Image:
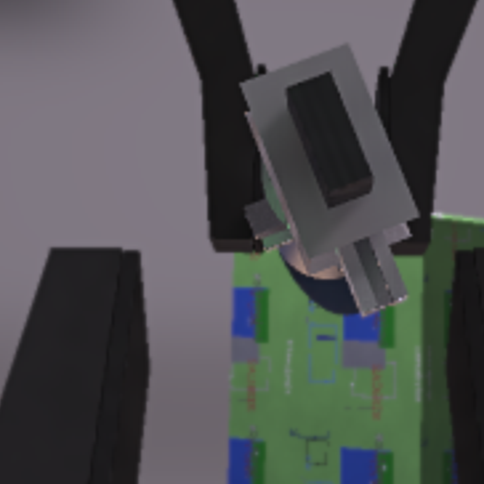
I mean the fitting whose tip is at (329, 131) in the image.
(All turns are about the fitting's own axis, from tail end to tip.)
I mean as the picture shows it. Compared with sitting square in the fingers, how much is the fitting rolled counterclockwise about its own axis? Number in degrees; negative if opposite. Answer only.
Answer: +22
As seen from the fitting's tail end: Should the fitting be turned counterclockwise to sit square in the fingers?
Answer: Yes
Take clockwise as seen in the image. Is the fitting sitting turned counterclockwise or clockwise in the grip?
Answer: Counterclockwise
